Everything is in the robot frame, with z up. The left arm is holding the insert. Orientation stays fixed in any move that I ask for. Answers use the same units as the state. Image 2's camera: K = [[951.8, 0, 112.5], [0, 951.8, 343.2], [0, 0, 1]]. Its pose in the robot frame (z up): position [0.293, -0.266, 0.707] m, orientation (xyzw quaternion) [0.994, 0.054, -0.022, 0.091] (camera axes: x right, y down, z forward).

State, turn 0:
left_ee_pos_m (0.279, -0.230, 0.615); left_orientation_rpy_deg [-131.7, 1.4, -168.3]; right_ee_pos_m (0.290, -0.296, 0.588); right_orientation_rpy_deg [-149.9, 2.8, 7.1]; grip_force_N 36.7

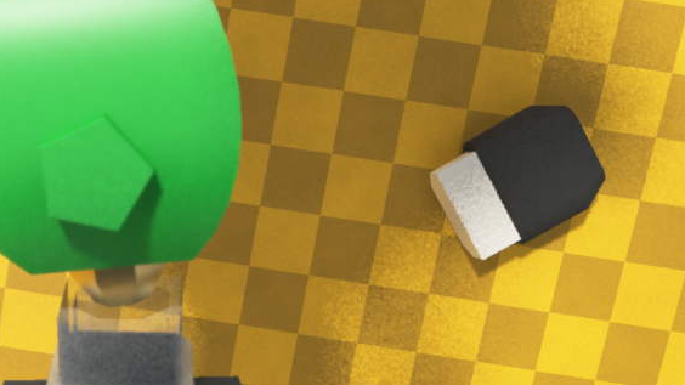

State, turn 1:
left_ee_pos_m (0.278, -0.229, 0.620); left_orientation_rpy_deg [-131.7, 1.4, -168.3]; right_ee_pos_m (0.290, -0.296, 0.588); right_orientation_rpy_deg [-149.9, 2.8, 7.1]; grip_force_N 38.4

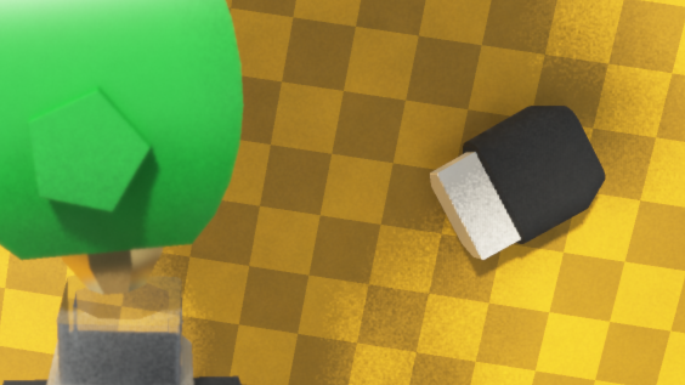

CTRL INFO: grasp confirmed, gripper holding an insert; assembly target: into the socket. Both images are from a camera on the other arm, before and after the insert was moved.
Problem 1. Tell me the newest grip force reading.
38.4 N

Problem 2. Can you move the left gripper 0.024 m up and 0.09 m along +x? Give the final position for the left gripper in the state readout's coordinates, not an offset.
(0.368, -0.229, 0.644)

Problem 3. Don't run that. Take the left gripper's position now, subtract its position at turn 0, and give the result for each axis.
(-0.001, 0.001, 0.005)
